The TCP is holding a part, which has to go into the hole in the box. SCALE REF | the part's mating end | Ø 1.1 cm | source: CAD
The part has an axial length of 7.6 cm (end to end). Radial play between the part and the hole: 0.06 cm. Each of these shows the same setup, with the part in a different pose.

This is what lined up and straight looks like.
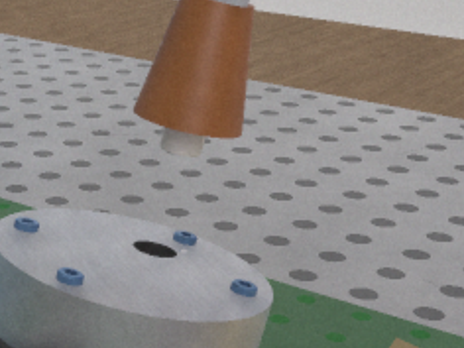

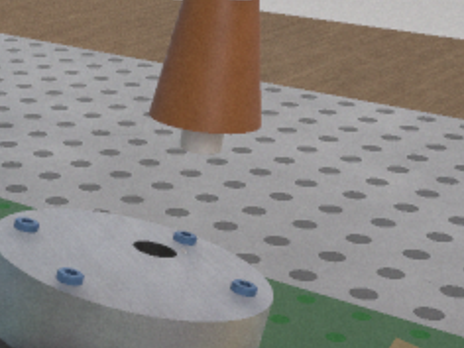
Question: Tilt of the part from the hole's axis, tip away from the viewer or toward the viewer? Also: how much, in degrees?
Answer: Away, 3 degrees
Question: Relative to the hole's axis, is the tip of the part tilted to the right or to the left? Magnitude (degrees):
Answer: Right, 6 degrees
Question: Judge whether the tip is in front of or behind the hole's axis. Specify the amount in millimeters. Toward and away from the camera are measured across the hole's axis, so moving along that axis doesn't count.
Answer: In front, 1.2 mm
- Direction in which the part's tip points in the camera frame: [-0.07, 0.93, 0.37]

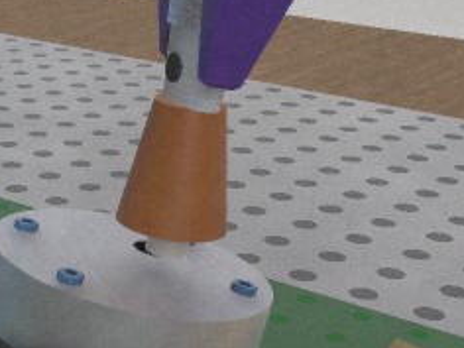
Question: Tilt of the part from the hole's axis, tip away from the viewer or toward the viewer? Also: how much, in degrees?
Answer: Away, 2 degrees
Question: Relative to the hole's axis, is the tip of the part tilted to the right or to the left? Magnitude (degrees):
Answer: Right, 5 degrees
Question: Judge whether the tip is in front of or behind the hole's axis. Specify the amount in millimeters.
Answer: In front, 10.3 mm
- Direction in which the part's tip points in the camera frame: [-0.10, 0.93, 0.36]

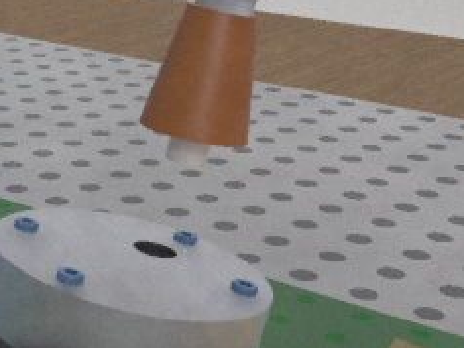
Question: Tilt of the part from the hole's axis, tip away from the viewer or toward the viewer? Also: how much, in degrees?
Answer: Toward, 2 degrees
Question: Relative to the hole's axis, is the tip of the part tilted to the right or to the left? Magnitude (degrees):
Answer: Right, 1 degree
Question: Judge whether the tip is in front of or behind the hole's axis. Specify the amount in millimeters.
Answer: Behind, 0.7 mm
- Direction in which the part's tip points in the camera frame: [-0.18, 0.93, 0.31]

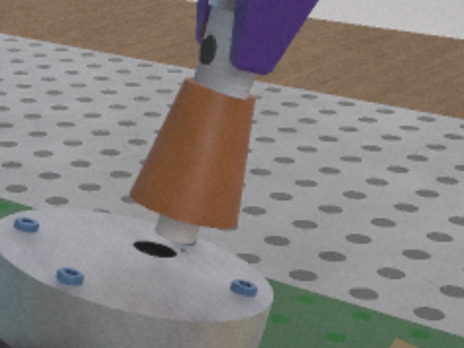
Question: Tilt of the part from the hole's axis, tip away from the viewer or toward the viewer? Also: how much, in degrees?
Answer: Toward, 2 degrees
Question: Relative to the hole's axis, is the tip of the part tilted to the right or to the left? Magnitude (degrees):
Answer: Left, 2 degrees
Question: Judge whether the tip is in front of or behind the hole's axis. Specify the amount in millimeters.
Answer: In front, 9.6 mm
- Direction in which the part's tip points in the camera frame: [-0.24, 0.92, 0.31]

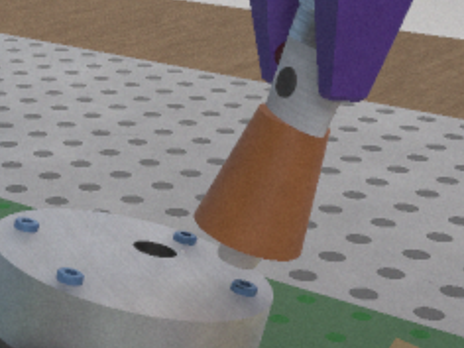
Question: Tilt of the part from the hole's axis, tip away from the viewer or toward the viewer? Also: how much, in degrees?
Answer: Away, 5 degrees
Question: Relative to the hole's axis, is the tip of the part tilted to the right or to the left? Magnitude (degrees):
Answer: Left, 6 degrees
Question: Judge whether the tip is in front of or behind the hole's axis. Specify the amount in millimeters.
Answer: In front, 7.9 mm
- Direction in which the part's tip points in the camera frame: [-0.26, 0.86, 0.43]

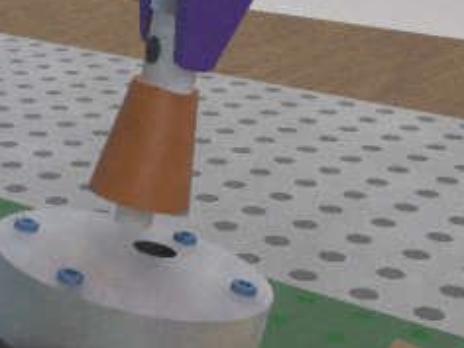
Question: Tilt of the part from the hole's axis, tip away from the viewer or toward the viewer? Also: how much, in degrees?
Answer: 0 degrees
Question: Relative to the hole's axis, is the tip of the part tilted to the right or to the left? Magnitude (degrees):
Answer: 0 degrees
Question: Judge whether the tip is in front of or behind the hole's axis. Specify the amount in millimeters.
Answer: Behind, 10.4 mm
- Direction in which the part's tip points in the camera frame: [-0.19, 0.92, 0.34]

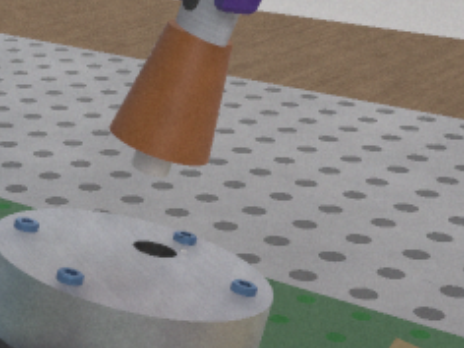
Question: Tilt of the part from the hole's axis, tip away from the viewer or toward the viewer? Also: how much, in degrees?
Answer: Away, 3 degrees
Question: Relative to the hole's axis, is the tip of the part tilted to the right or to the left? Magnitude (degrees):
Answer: Left, 7 degrees
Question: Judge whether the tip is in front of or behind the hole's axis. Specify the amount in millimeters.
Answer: Behind, 12.8 mm
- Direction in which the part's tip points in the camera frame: [-0.29, 0.87, 0.40]
